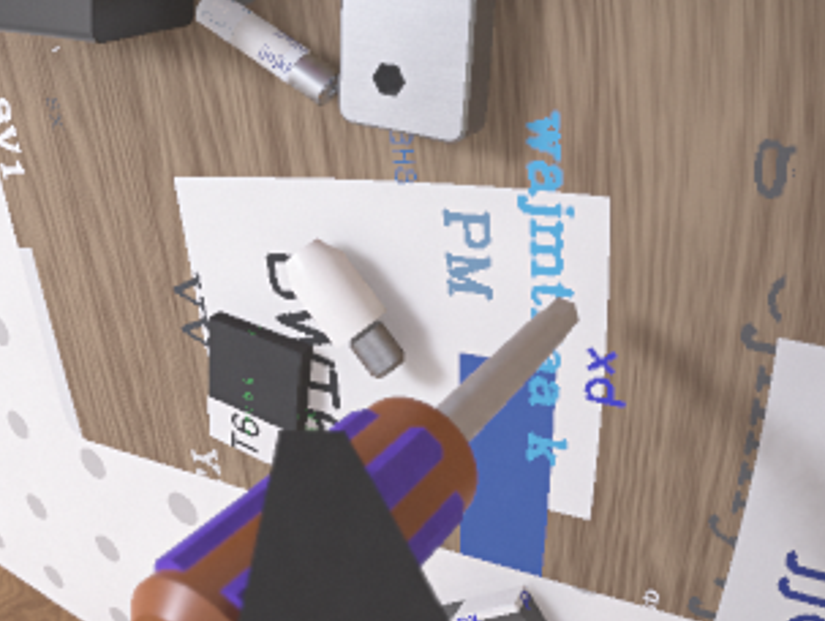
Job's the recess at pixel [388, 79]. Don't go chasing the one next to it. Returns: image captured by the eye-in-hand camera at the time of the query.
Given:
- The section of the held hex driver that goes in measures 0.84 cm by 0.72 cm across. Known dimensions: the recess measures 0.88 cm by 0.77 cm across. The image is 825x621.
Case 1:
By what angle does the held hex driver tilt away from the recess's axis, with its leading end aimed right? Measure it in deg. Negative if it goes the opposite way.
3
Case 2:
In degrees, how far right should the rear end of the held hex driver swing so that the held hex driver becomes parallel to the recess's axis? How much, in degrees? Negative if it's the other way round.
3
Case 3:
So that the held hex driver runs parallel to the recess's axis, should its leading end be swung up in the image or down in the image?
up
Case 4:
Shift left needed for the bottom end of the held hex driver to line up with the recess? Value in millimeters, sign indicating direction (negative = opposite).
52
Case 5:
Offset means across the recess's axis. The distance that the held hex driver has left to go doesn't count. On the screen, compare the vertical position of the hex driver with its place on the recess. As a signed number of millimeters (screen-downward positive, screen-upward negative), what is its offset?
+42 mm
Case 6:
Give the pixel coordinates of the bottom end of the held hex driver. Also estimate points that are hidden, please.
(563,313)
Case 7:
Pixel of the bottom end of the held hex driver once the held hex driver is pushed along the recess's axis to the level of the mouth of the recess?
(567,308)
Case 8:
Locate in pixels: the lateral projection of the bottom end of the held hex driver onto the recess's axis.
(382,81)
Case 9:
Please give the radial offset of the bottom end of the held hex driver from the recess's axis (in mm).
66 mm
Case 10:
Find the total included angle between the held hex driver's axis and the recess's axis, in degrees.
4 degrees
